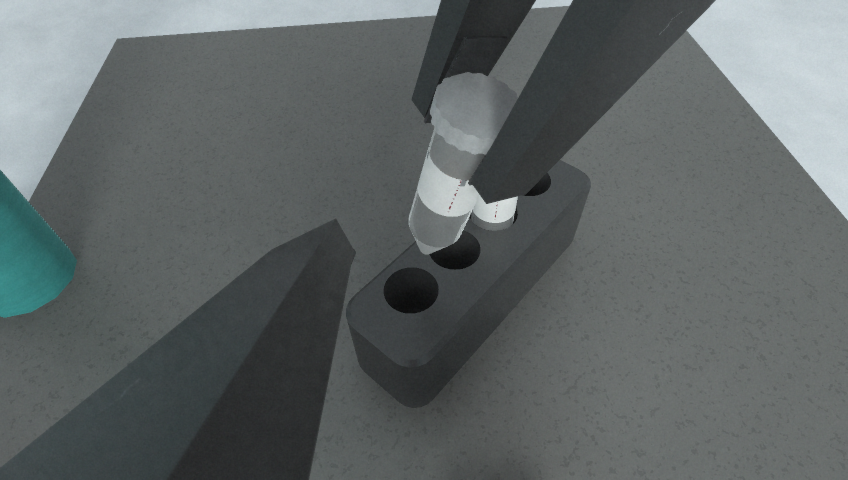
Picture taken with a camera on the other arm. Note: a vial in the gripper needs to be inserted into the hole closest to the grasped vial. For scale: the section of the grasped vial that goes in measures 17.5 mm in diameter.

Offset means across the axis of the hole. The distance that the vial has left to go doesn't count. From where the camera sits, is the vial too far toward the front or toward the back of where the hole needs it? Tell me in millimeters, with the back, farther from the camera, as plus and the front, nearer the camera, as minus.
+4 mm
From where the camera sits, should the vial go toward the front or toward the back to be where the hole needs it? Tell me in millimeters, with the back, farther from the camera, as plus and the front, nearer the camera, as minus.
-4 mm
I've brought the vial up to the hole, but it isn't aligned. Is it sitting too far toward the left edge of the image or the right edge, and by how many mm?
The right edge, 6 mm
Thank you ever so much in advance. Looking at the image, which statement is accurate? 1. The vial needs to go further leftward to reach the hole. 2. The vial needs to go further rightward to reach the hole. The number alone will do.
1
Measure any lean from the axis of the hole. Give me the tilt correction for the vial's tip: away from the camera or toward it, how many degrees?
Toward the camera, 7.6°
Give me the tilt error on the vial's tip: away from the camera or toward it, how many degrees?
Away from the camera, 7.6°
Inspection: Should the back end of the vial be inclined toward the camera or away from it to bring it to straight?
The back end should be inclined 7.6° away from the camera.
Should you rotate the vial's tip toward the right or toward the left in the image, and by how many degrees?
Toward the right, 11.4°
